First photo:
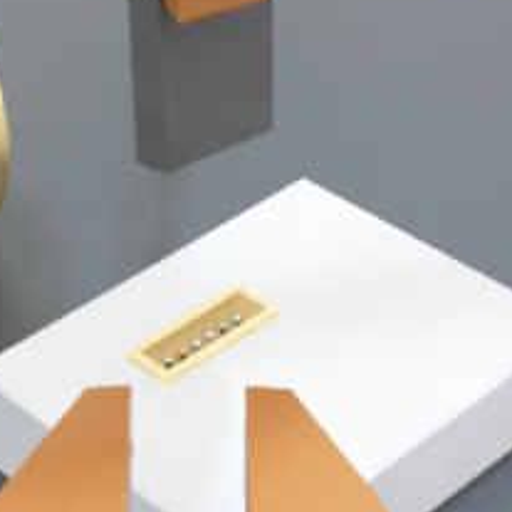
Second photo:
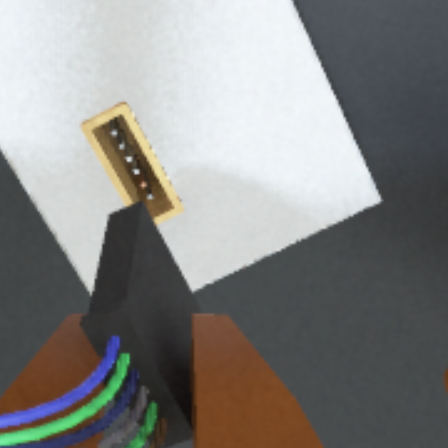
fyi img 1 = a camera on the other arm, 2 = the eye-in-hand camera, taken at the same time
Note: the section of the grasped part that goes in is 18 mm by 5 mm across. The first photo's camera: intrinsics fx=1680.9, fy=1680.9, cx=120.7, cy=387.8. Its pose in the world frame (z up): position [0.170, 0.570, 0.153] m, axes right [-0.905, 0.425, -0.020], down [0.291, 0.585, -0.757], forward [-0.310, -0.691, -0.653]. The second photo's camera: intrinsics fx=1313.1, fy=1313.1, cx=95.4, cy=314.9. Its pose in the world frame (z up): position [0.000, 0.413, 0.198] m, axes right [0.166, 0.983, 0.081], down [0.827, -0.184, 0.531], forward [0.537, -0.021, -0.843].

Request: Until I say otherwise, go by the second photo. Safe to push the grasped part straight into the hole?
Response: No. Tilt the grasped part's back end 10.1° to the right and 3.4° away from the viewer, pivoting on its tip. Then slide it straight in.
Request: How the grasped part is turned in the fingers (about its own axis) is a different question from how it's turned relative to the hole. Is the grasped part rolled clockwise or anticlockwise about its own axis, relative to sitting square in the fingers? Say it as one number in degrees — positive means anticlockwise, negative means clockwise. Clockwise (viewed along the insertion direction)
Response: 26.5
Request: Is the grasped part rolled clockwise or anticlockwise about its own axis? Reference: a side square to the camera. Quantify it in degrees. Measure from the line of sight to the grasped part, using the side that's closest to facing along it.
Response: Anticlockwise, 32.8°
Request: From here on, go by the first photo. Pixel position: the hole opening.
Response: (203, 329)
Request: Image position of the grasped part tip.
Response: (206, 147)
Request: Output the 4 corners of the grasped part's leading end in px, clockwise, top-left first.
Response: (136, 164), (243, 120), (273, 130), (166, 175)
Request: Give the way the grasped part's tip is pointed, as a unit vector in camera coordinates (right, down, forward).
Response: [0.05, 0.86, 0.50]
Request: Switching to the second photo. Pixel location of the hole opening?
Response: (133, 169)
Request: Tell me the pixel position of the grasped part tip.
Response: (155, 260)
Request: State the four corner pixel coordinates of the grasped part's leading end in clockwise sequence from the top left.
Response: (109, 213), (142, 198), (200, 306), (167, 318)
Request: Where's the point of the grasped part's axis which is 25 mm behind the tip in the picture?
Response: (142, 361)
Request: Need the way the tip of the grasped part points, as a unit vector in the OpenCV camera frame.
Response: [0.10, -0.52, 0.85]
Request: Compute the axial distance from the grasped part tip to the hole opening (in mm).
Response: 27.8 mm
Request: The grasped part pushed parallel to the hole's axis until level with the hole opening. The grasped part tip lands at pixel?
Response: (133, 170)
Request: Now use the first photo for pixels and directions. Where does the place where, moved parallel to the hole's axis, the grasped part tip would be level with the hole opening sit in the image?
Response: (203, 330)
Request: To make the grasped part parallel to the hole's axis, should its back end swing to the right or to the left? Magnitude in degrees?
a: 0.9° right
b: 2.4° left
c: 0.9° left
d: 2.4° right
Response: d
